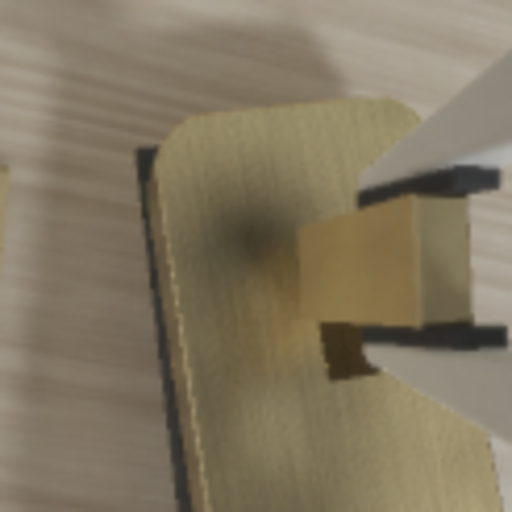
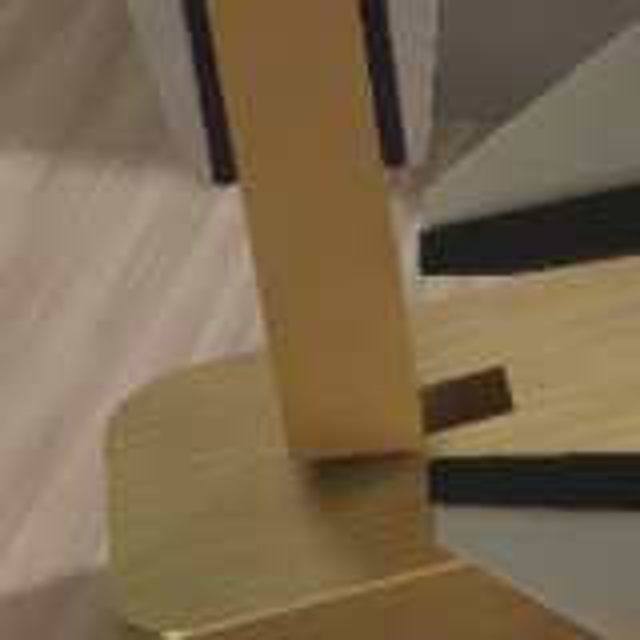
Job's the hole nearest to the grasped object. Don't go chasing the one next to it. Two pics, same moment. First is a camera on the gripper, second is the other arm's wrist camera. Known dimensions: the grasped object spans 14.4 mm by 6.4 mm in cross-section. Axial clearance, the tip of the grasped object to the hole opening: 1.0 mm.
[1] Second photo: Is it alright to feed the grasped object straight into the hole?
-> No. Swing the grasped object's tail end 7° left, pivoting on its tip. Turn it 6° counterclockwise, as seen from its tail end. Move the grasped object 9.1 mm right and 2.6 mm away from the camera. Then guide it straight in.
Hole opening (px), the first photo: (345, 326)
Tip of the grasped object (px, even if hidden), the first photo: (318, 273)
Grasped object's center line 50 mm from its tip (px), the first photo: (418, 262)
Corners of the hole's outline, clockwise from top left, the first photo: (310, 278), (362, 271), (381, 373), (328, 382)
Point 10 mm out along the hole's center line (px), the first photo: (361, 319)
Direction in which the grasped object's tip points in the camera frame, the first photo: [-0.23, 0.08, 0.97]
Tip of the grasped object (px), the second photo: (357, 439)
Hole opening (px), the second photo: (435, 408)
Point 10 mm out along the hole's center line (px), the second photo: (413, 335)
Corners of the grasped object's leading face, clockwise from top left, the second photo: (296, 430), (418, 418), (419, 449), (294, 461)
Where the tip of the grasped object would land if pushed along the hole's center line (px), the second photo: (359, 446)
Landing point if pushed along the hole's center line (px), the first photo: (317, 274)
